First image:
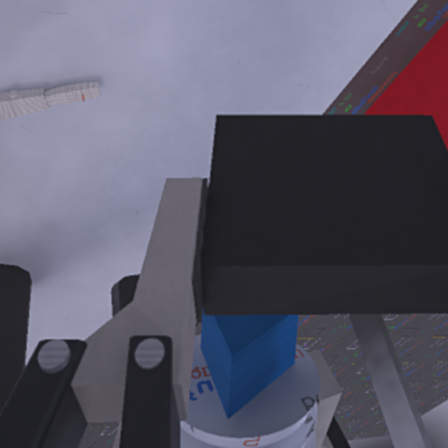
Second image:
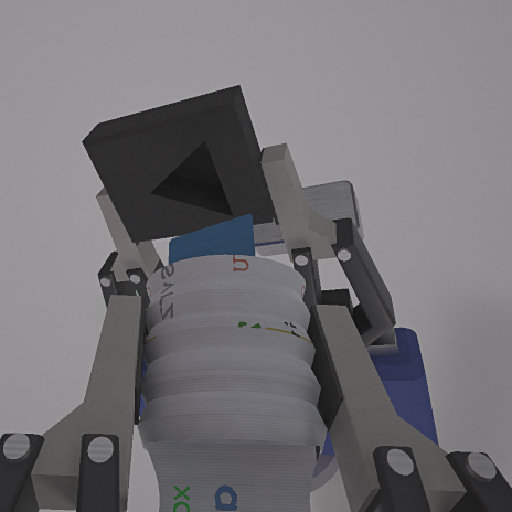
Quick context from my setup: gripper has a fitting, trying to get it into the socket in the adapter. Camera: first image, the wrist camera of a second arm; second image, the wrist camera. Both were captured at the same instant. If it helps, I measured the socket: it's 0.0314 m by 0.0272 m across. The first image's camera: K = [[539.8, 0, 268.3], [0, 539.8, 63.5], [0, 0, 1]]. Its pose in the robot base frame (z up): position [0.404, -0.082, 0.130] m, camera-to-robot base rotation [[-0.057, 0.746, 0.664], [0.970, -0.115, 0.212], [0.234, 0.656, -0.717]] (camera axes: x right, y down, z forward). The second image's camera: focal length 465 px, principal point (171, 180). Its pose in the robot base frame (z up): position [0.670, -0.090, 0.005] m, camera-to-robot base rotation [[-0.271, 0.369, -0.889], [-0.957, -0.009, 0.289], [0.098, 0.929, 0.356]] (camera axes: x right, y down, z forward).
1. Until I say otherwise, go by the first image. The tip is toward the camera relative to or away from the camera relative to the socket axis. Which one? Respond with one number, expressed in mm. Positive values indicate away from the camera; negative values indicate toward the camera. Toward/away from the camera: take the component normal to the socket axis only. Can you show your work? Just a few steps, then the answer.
The first image: tip at (244, 319), socket at (300, 235)
The second image: tip at (222, 237), socket at (195, 184)
Let g be the gap along the axis, d the offset away from the first image's camera, and s the offset to the right in the first image
s ≈ -13.7 mm
In the first image it looks 22.6 mm out along the axis: 0.65 g - 0.76 d - 0.06 s = 22.6
In the second image it looks 13.1 mm across the axis (right is positive): -0.65 d - 0.76 s = 13.1
Solving: g = 28.7 mm, d = -4.1 mm
So: -4.1

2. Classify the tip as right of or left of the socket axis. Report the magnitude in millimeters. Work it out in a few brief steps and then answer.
Tip at (244, 319), socket at (300, 235)
Gap along the axis ≈ 28.7 mm
Pushed straight in, it lands at (243, 247)
Its miss has a component of 56.8 px left
Scale that way ≈ 4.15 px/mm
Offset = 56.8 / 4.15 = 13.7 mm
So: left, 13.7 mm

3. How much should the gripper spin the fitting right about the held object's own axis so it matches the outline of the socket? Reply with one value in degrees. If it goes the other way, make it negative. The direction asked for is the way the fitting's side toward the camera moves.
-19

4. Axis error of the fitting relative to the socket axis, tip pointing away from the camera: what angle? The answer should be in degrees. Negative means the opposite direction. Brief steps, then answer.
Tip at (244, 319)
30 mm back along its center line: (238, 420)
If it were straight, that would be at (245, 379)
The difference has a component of 46.0 px toward the camera
At about 3.72 px/mm, that's 46.0 / 3.72 = 12.4 mm
Its rear end leans asin(12.4 / 30) = 24° that way, so its tip points away from the camera
So: +24

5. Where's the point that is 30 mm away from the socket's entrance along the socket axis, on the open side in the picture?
(295, 309)

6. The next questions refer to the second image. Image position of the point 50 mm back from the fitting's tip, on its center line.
(230, 428)

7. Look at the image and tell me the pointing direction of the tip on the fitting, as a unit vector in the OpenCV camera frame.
[0.03, -0.81, 0.59]

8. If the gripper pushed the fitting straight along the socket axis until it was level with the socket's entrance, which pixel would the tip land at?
(236, 185)

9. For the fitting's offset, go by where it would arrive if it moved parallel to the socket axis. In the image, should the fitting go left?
Yes

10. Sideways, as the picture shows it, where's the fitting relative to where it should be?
Too far right
